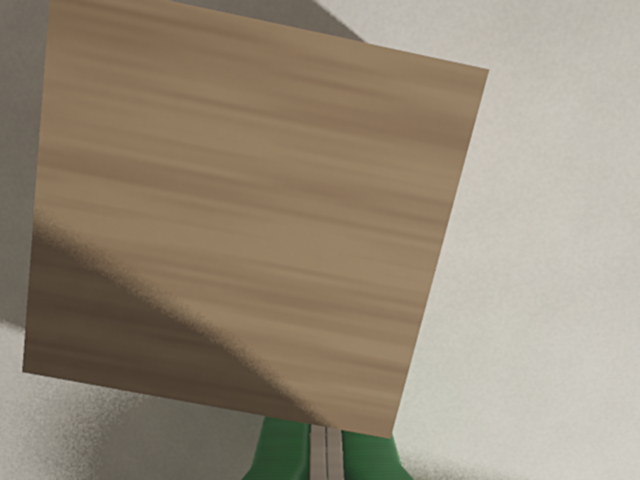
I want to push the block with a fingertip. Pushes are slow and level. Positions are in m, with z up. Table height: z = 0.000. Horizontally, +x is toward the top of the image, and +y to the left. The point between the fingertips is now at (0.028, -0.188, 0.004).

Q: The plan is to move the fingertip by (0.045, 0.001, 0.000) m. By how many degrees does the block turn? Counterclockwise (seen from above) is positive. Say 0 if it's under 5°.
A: 26

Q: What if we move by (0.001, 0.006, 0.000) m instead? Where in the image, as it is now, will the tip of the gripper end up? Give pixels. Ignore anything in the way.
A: (292, 403)

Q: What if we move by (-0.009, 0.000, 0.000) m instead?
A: (325, 449)
